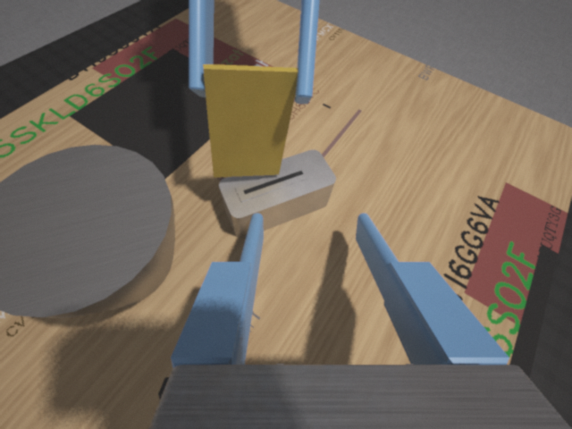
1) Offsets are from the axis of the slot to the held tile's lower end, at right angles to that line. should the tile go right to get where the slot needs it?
yes

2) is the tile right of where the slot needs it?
no

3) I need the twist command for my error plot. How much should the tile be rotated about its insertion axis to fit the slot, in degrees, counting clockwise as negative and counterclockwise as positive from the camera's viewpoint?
15°

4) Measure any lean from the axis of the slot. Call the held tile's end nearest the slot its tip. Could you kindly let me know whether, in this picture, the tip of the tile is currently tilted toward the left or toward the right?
The tip is tilted toward the left.

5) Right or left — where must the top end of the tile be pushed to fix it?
It must be pushed to the left.

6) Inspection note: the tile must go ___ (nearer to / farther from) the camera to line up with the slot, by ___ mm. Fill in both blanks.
Nearer to, 2.8 mm

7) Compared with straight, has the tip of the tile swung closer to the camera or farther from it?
closer

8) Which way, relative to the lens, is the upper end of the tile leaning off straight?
Away from the lens

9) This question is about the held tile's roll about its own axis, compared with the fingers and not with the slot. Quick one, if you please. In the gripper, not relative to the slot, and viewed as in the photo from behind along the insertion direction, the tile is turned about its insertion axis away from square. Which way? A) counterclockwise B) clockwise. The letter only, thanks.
A

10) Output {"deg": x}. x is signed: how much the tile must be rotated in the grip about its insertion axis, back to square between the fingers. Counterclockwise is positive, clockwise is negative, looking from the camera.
{"deg": -12}
